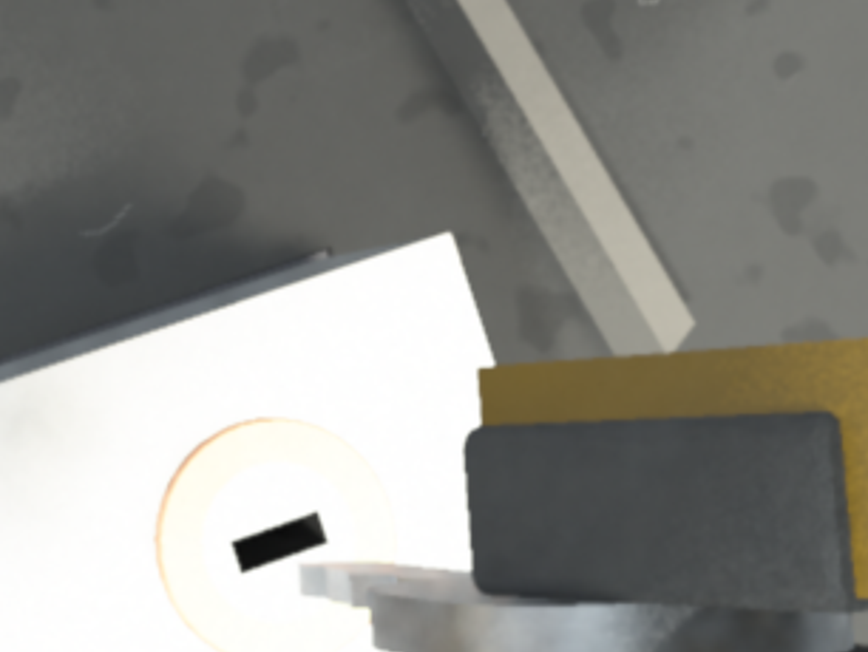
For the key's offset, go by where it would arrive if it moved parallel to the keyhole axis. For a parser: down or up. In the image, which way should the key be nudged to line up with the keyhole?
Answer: up

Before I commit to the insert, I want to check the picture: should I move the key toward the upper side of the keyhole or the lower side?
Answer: Move it toward the upper side in the picture.

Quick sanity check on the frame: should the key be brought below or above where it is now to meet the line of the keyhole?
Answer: Above

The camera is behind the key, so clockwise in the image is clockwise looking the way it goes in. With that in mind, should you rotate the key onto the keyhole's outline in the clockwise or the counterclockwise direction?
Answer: Rotate it in the counterclockwise direction.

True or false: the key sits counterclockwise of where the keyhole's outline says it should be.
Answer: False.

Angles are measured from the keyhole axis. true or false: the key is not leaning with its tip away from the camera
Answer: true

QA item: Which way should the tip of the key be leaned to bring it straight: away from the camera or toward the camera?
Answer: The tip should be leaned 3° away from the camera.

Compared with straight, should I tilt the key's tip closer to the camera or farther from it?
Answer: Farther from the camera.

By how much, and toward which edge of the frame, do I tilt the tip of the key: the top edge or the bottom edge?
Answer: 2° toward the top edge

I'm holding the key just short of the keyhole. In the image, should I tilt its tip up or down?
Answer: Up

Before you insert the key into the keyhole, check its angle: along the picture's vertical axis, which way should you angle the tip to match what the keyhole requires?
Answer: Up

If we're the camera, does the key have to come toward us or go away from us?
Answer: away from us

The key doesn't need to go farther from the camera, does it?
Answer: Yes, it does.
